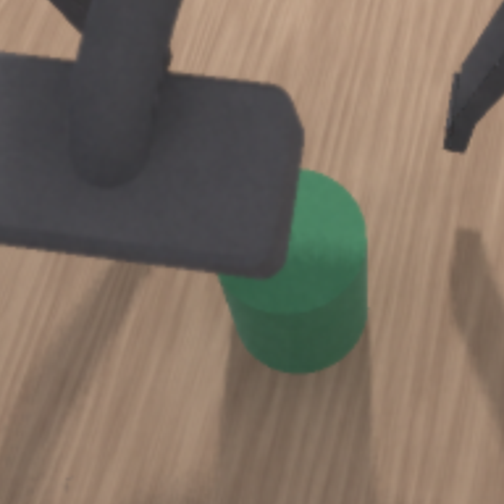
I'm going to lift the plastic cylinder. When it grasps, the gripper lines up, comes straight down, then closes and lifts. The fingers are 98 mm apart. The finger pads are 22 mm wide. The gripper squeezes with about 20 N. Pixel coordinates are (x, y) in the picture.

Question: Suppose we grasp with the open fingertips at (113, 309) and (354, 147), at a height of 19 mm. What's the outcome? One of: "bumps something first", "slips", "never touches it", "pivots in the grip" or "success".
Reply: slips
